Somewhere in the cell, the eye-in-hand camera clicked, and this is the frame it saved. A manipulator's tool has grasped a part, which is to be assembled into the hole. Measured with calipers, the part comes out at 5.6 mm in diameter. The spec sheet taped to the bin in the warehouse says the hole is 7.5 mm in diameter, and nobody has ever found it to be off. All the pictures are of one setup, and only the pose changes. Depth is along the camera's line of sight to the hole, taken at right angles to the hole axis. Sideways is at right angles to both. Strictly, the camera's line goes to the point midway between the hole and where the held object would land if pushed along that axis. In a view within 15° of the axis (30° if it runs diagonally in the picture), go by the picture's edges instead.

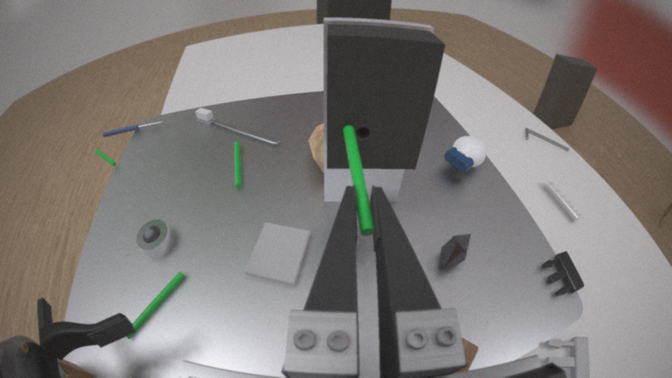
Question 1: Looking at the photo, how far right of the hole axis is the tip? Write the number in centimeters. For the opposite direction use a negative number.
-0.7

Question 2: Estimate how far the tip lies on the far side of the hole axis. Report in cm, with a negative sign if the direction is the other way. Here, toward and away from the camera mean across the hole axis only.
-0.5

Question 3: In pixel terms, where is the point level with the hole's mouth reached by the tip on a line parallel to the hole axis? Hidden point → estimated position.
(348, 127)

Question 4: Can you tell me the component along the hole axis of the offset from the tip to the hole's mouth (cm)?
0.2

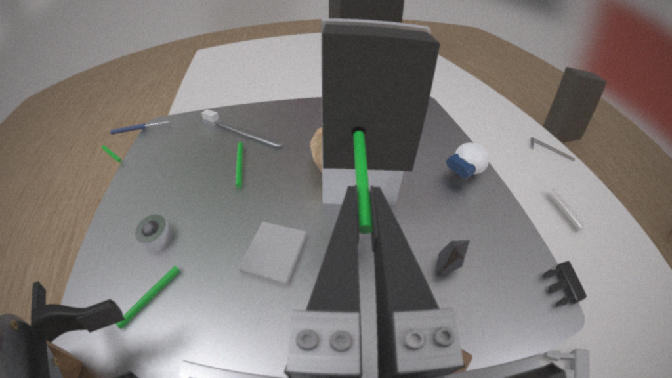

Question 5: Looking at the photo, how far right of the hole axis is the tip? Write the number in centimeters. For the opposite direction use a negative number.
0.0

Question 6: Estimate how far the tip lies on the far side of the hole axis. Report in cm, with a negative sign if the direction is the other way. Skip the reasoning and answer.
0.0

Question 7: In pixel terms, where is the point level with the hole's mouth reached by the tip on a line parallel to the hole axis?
(358, 133)

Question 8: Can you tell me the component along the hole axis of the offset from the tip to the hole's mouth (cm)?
0.2

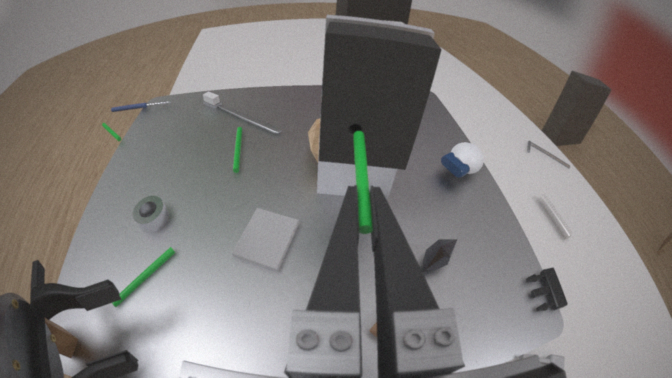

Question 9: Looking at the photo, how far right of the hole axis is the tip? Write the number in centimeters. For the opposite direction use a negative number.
0.2

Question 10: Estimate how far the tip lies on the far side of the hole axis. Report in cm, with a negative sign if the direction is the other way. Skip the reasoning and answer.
-0.1

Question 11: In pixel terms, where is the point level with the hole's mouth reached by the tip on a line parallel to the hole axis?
(358, 128)

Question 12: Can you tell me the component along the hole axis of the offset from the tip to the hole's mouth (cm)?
0.6

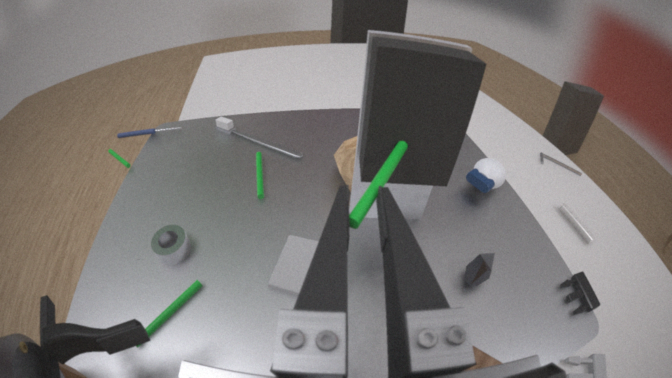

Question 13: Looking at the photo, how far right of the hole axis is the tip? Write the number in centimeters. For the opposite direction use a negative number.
0.1

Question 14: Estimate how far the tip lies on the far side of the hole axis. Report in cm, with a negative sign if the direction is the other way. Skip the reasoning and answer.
-0.2

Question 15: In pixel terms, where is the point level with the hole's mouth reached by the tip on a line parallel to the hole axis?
(402, 144)

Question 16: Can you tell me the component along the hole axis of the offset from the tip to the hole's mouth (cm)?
0.1

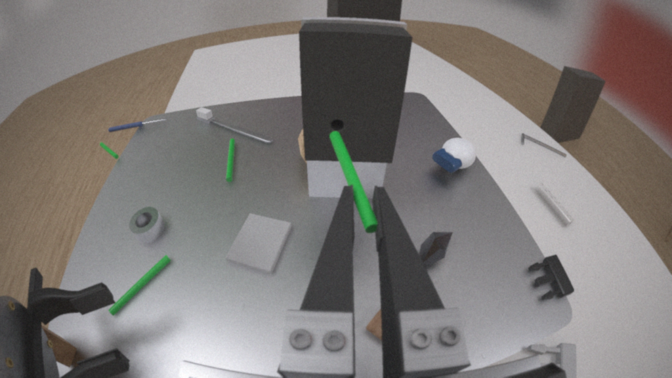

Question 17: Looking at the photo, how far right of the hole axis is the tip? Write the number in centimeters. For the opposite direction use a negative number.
-0.1

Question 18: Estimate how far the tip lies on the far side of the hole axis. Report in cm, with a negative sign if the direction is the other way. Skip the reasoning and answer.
-0.1

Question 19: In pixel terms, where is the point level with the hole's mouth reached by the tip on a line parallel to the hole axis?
(335, 124)

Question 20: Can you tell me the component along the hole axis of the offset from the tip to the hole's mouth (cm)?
1.2
